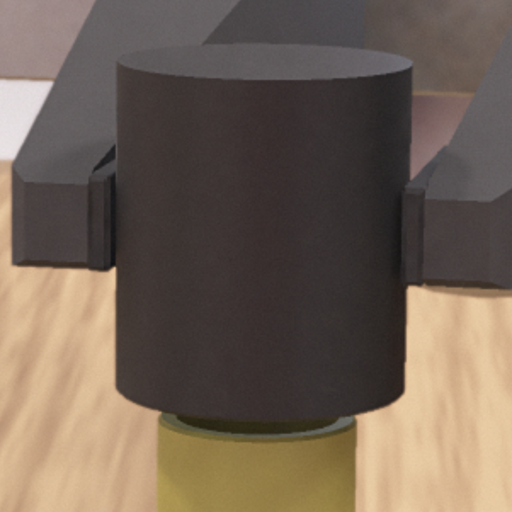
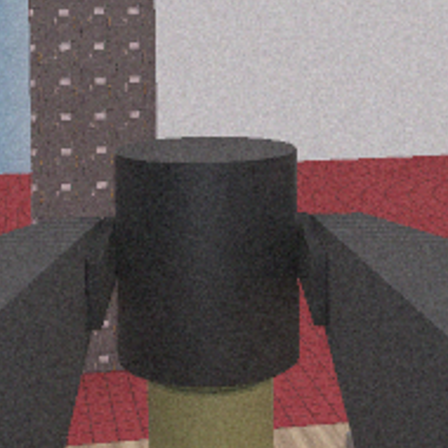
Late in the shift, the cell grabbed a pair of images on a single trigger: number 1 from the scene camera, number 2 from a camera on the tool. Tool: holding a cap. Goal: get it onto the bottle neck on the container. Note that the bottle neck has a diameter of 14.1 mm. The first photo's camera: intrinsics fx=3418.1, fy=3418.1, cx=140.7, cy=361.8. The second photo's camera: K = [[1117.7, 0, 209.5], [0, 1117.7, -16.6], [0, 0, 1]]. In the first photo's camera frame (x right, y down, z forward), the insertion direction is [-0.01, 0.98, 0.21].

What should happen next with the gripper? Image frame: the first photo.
It's lined up and straight, so push it straight on.
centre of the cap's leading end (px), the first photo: x=260, y=390
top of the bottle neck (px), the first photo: x=257, y=415
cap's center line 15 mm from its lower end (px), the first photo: x=263, y=179
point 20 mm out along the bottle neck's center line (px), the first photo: x=261, y=134
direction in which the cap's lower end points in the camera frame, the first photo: [-0.01, 0.98, 0.21]
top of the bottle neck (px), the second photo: x=210, y=371
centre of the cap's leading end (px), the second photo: x=208, y=356
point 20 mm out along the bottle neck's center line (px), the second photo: x=207, y=193
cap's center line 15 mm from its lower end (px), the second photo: x=206, y=222
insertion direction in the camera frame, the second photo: [0.02, 1.00, 0.00]
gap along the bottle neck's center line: 0.2 cm
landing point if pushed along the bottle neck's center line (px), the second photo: x=209, y=372
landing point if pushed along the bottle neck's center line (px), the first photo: x=259, y=415
